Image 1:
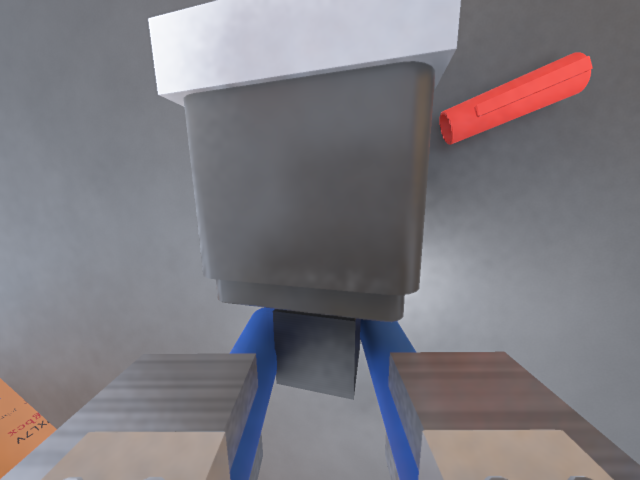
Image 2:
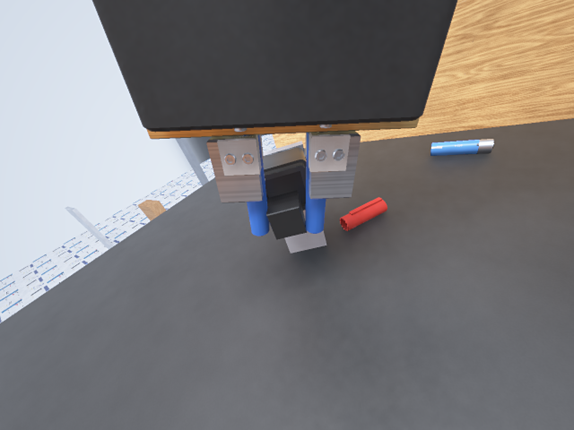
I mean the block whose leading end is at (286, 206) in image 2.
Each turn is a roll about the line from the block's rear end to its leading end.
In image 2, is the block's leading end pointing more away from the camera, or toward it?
away
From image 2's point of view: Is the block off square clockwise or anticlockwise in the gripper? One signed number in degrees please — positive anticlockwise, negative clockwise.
14.0
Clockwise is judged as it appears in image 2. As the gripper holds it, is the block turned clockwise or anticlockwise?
anticlockwise
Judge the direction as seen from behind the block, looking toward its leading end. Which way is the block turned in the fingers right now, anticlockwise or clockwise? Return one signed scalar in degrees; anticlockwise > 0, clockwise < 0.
14.0
